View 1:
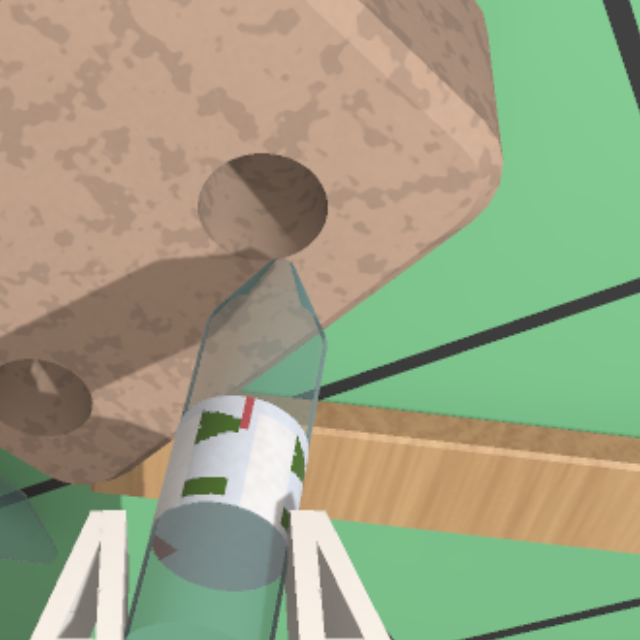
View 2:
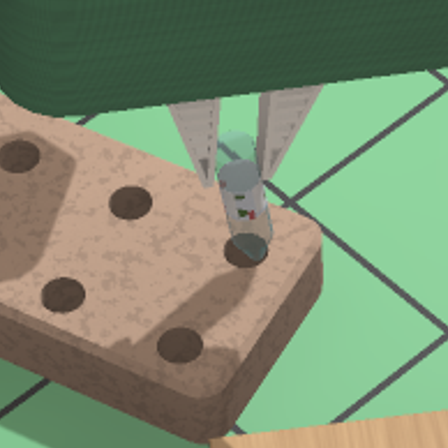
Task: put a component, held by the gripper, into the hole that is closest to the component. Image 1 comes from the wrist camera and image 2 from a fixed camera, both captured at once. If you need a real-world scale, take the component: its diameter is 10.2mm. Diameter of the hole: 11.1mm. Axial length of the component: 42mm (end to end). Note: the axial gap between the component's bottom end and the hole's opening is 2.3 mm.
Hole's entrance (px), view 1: (262, 209)
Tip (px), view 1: (281, 269)
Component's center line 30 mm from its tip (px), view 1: (222, 534)
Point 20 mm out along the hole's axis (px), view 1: (252, 375)
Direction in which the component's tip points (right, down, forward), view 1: [0.19, -0.78, 0.59]
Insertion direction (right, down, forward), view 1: [0.08, -0.80, 0.59]
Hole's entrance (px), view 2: (245, 250)
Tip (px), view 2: (257, 257)
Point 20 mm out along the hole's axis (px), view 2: (243, 198)
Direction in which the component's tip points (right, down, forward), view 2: [0.15, 0.55, 0.82]
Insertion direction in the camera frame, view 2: [0.04, 0.57, 0.82]
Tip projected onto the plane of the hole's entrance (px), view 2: (257, 263)
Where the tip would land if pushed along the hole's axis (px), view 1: (281, 252)
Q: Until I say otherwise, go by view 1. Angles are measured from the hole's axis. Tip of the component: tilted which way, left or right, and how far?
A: 7° to the right
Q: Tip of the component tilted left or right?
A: Right
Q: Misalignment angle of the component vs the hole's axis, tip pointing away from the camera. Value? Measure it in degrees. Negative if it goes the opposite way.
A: 0
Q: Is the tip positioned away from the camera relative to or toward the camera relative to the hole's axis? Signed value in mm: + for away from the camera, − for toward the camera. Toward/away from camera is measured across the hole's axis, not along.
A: 4.5
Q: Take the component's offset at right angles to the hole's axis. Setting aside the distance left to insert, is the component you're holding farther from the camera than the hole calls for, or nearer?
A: Farther
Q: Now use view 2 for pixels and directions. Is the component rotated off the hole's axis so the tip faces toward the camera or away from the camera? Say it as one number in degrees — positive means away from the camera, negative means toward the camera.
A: 1
